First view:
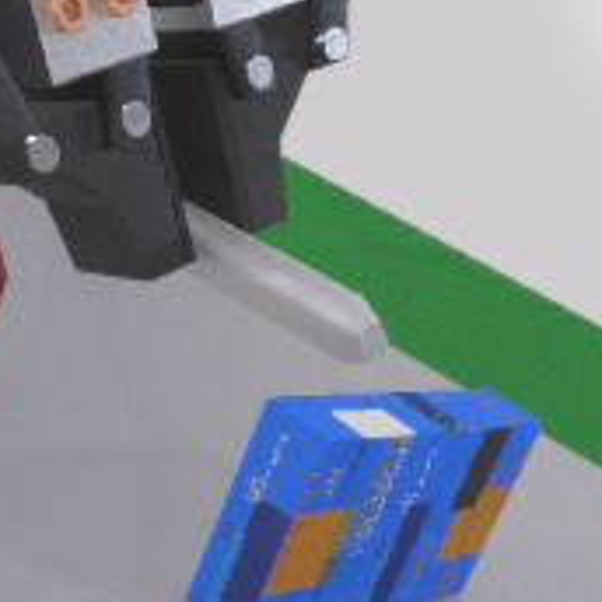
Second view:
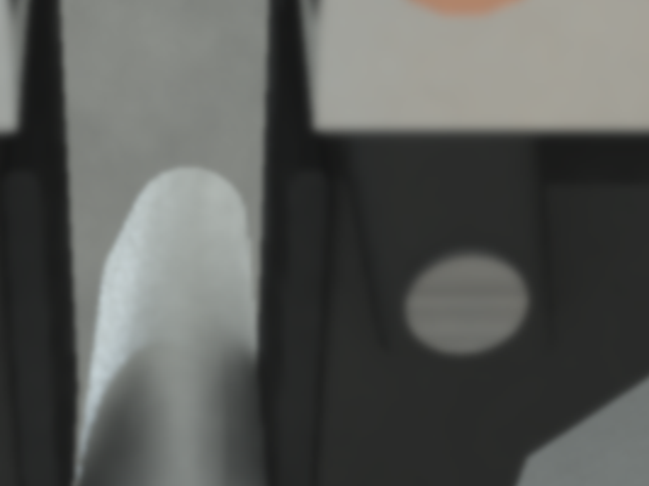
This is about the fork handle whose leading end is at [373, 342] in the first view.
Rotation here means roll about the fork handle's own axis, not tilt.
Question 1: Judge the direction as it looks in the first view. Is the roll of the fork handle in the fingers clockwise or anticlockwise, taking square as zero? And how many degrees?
27° anticlockwise
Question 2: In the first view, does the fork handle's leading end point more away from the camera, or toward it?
Toward
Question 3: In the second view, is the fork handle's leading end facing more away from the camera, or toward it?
Away
